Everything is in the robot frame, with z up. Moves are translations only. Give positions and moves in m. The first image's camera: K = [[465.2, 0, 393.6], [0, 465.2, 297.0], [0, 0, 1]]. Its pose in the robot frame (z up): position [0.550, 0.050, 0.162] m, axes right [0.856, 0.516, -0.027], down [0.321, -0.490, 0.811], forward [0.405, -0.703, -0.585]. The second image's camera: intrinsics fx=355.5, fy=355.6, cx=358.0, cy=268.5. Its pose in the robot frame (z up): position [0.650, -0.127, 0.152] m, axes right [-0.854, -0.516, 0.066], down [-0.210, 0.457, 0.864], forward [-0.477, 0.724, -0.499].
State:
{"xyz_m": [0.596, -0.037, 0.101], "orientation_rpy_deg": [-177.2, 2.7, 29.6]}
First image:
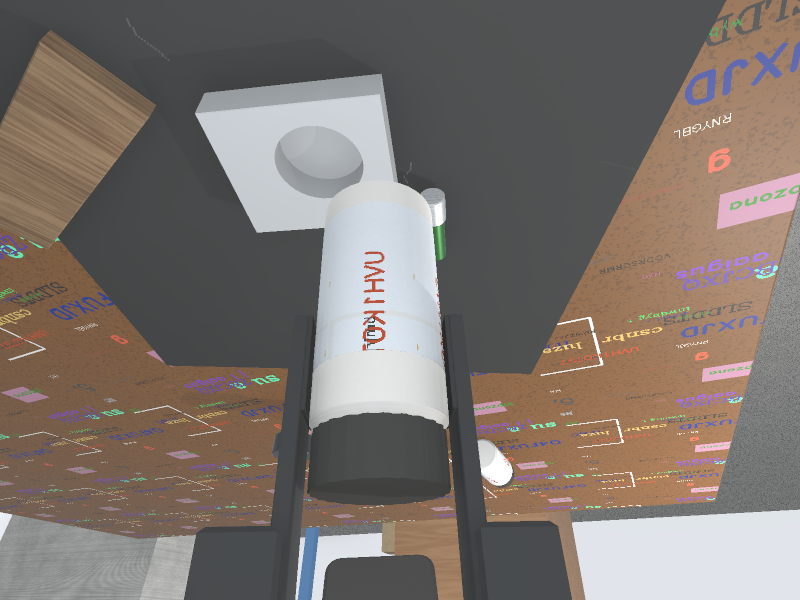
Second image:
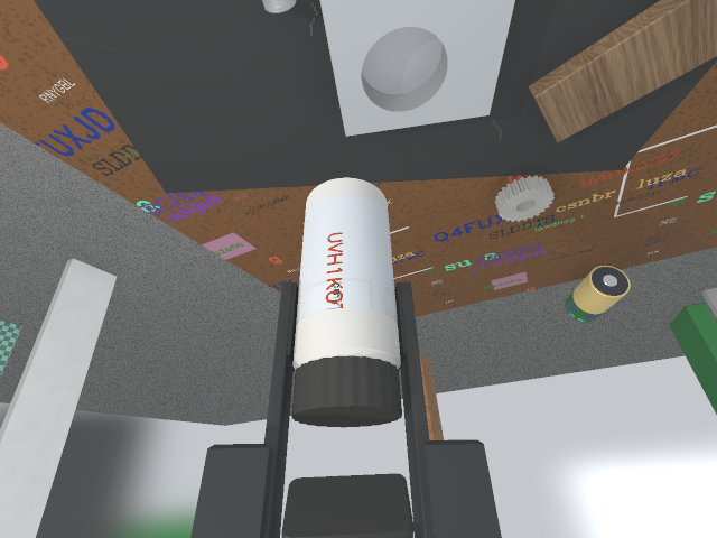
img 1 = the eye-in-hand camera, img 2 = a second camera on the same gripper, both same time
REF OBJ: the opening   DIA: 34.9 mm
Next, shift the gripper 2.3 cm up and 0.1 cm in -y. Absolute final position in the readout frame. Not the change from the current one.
[0.596, -0.038, 0.124]

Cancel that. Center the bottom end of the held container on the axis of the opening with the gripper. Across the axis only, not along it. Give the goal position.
[0.584, -0.069, 0.101]
